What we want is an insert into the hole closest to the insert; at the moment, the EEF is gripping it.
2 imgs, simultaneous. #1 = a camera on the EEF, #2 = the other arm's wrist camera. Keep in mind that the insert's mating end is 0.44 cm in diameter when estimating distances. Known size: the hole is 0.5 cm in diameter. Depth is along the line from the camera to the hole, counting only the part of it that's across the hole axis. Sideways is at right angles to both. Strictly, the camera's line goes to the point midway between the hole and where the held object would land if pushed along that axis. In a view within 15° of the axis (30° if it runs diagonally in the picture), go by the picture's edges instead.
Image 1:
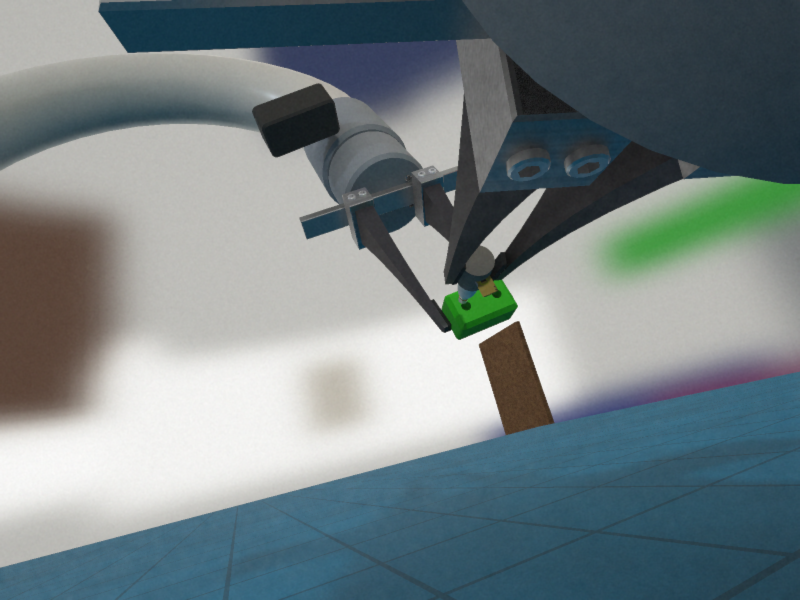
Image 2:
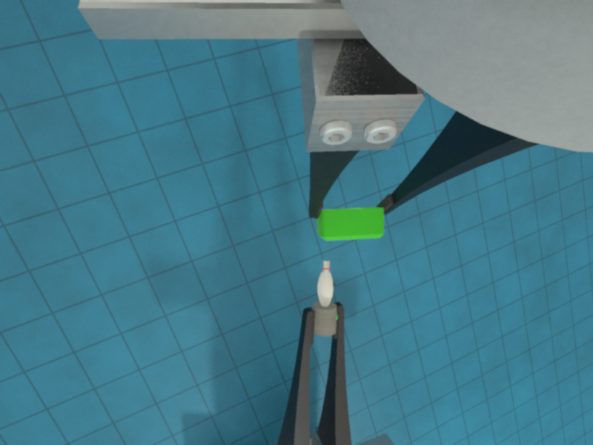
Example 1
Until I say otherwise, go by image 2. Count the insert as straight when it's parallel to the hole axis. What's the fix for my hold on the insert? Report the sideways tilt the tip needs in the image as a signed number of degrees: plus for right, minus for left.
-4°
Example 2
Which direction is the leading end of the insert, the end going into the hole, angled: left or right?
right
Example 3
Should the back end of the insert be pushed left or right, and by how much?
Right, 4°
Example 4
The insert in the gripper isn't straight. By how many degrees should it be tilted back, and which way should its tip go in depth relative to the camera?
3°, tip away from the camera
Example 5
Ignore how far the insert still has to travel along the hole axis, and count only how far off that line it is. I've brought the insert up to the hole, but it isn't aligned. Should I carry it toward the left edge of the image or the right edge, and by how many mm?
The right edge, 4.4 mm
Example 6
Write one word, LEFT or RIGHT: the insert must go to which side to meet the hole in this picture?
RIGHT
